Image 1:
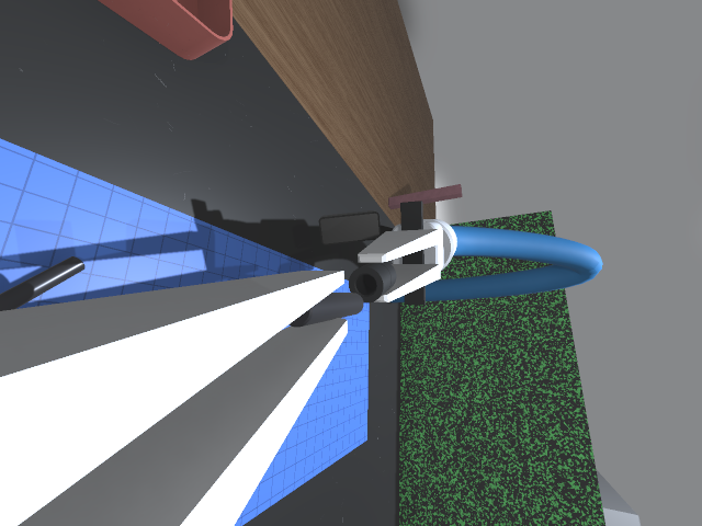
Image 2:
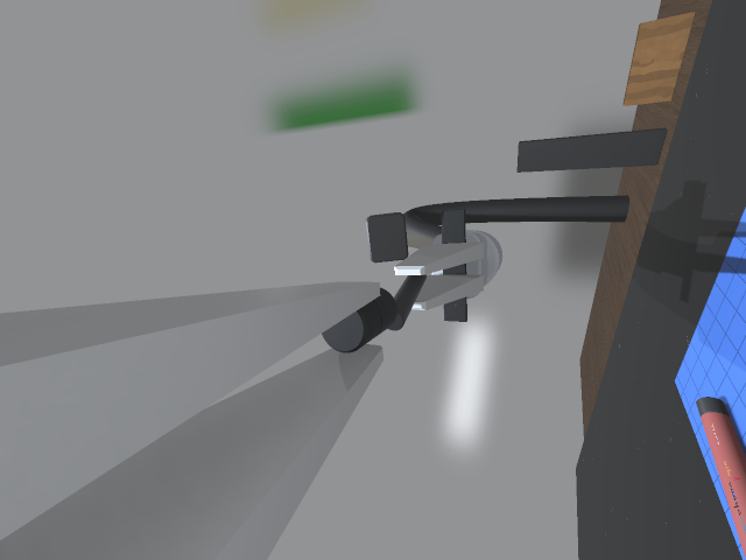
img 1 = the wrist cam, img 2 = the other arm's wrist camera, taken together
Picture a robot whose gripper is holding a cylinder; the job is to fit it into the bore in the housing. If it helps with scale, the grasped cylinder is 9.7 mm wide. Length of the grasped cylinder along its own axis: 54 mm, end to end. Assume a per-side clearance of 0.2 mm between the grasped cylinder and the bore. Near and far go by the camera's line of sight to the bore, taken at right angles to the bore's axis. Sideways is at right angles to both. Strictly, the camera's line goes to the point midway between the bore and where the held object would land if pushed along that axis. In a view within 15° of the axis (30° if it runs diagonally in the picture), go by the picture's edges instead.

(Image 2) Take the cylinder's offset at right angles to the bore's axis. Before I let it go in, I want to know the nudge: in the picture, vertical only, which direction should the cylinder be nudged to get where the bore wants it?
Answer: Up
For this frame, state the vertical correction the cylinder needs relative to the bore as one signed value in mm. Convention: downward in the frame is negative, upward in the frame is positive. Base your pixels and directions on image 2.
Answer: +7.4 mm
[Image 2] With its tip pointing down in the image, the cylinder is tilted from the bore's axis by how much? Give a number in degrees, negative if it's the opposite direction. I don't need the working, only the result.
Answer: 14
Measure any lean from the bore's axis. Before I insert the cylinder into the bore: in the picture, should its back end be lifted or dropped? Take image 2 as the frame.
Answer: Dropped
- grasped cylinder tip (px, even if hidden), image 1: (353, 303)
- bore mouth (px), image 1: (365, 285)
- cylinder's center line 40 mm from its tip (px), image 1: (317, 307)
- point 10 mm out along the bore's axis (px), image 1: (358, 289)
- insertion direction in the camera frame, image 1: [0.36, -0.13, 0.92]
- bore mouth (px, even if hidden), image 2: (376, 308)
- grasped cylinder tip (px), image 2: (392, 320)
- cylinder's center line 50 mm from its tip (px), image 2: (416, 278)
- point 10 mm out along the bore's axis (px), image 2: (386, 303)
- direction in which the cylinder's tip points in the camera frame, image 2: [-0.31, 0.35, -0.88]
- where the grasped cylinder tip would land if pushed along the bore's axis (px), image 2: (384, 326)
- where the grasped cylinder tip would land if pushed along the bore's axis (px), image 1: (360, 298)
